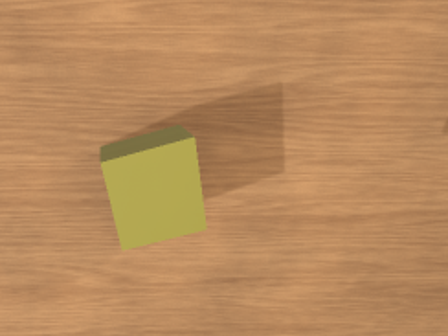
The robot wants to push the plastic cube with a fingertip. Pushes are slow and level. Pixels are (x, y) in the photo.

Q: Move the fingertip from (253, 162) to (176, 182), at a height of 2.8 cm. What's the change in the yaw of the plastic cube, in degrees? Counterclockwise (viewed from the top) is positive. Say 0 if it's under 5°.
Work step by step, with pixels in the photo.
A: In the photo, it goes mostly left.
The center of mass is at (151, 186).
The push's line passes through the center of mass.
Pushing left, through the center of mass, slides it with almost no turn.
Answer: 0
